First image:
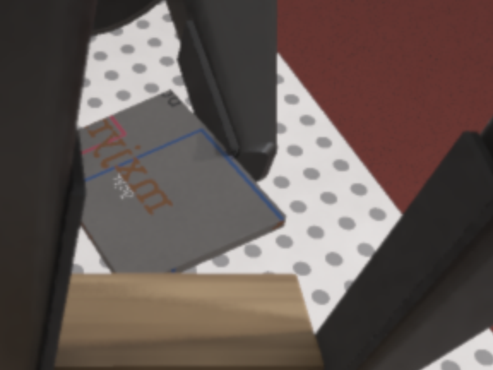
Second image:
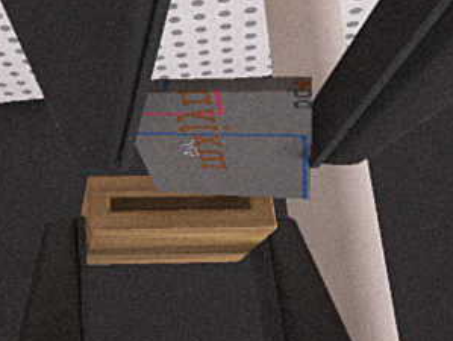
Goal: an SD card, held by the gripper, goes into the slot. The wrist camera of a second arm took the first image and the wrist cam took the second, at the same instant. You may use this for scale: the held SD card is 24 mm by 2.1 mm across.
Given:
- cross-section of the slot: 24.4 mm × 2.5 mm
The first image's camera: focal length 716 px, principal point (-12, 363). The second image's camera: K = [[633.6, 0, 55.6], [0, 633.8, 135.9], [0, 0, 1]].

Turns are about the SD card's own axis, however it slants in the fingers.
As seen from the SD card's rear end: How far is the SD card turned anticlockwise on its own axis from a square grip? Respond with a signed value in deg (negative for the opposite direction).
-13
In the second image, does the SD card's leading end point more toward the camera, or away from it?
away
